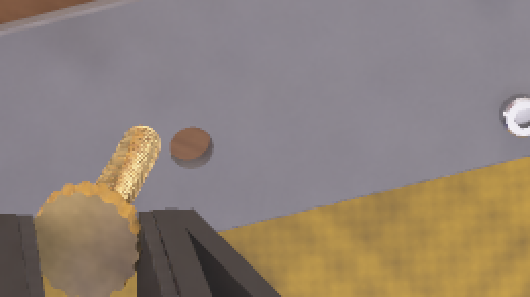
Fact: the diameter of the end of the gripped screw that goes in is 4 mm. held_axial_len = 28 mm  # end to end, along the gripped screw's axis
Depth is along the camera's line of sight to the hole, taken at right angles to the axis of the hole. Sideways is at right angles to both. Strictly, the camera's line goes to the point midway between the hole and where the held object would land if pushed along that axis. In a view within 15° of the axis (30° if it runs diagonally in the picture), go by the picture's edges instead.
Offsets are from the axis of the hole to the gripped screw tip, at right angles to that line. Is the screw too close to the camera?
Yes.
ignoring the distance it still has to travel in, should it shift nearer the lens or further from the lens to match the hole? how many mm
further from the lens, 7.8 mm
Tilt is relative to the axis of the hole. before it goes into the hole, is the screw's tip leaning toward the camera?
no
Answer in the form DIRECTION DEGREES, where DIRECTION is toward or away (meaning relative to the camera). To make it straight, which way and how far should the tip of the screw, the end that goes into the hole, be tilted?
toward 12
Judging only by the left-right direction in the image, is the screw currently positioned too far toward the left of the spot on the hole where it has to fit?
Yes
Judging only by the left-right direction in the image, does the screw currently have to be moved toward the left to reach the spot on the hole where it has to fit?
No
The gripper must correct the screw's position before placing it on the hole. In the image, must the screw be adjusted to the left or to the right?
To the right
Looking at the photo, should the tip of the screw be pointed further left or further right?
It should be pointed further left.
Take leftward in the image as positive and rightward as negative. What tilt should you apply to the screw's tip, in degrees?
16°
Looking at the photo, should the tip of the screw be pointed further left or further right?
It should be pointed further left.
